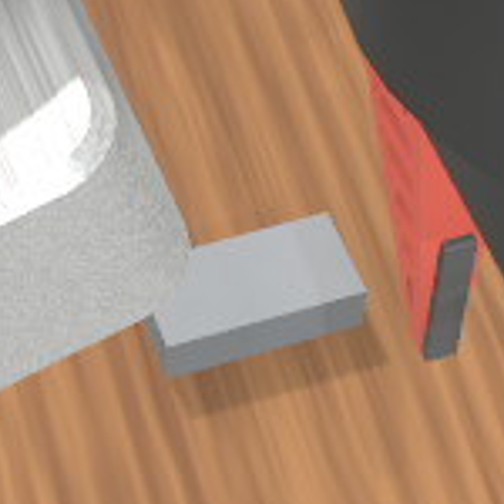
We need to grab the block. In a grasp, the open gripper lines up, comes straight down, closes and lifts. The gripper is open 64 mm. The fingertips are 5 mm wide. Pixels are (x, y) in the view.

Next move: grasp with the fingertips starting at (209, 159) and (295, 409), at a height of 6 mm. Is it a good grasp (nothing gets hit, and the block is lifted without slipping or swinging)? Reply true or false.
true
